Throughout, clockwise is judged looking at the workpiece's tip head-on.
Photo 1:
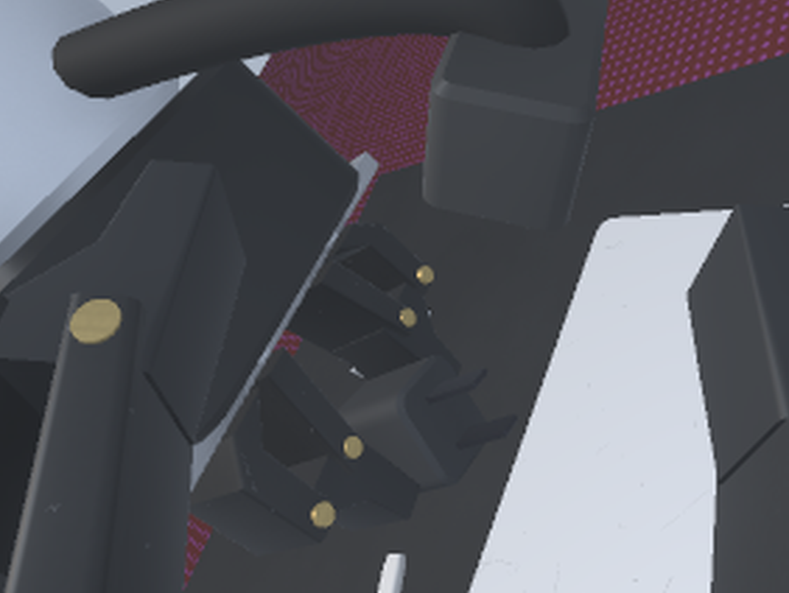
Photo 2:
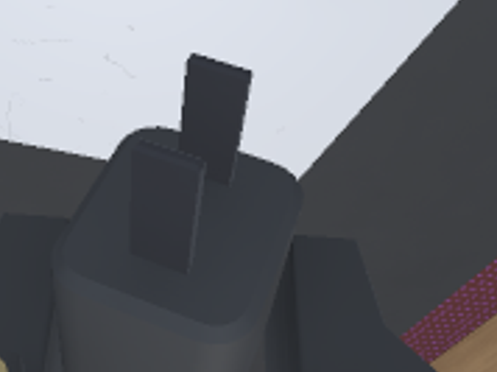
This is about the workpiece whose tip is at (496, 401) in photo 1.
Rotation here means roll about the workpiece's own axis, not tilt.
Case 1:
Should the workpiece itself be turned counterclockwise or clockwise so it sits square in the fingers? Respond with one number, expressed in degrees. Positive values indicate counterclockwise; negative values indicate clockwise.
19.5
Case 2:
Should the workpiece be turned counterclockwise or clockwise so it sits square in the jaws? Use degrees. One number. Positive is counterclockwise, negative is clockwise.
19.5
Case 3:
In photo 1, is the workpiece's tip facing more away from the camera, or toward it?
Toward
